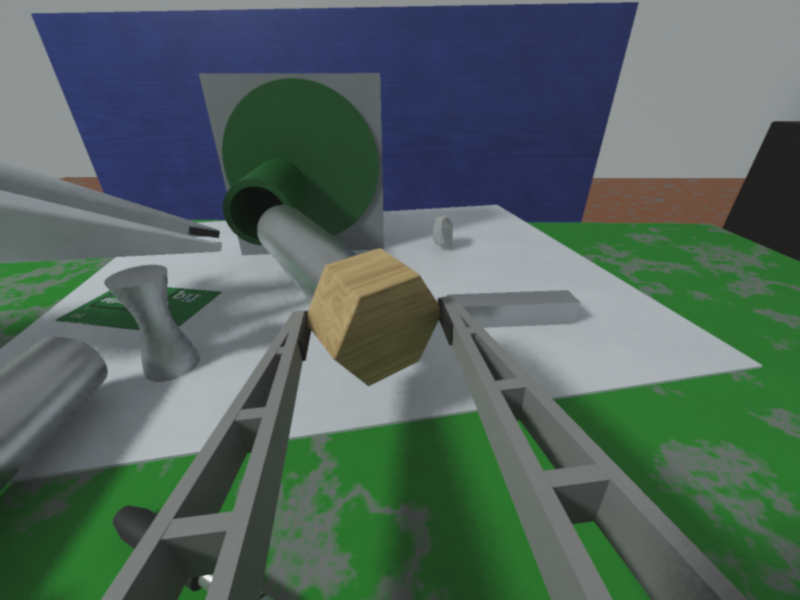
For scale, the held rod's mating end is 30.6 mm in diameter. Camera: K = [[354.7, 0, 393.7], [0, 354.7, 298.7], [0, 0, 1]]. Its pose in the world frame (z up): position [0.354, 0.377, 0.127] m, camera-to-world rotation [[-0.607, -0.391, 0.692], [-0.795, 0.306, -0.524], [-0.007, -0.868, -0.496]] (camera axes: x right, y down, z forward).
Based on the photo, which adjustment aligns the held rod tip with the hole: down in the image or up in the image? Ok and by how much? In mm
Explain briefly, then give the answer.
Tip at (281, 228), hole at (258, 213)
Gap along the axis ≈ 15.4 mm
Pushed straight in, it lands at (285, 221)
Its miss has a component of 8.4 px down in the image
Scale that way ≈ 1.53 px/mm
Offset = 8.4 / 1.53 = 5.5 mm
=> Up, 5.5 mm

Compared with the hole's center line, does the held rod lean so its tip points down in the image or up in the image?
Up

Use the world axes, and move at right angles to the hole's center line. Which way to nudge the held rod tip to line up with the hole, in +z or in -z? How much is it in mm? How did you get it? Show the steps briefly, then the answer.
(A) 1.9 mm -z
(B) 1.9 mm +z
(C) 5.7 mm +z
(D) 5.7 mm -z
Move right ≈ -16.6 mm, along [-0.52, -0.85, -0.01]
Move down in the image ≈ -5.5 mm, along [0.00, 0.01, -1.00]
z: -16.6 × -0.01 + -5.5 × -1.0 = 5.7 mm
=> C

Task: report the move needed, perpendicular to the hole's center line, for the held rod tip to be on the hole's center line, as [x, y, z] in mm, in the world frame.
[8.7, 14.1, 5.6]

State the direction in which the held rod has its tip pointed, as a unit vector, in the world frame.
[1.00, -0.07, 0.04]

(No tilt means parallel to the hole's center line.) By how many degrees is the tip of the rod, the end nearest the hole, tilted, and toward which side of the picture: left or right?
28° to the left
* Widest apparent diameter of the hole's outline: 59 px
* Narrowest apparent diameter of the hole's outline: 50 px
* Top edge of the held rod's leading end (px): (278, 207)
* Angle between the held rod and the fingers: 28°
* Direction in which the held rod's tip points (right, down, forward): [-0.55, -0.44, 0.71]
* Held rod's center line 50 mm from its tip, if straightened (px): (264, 261)
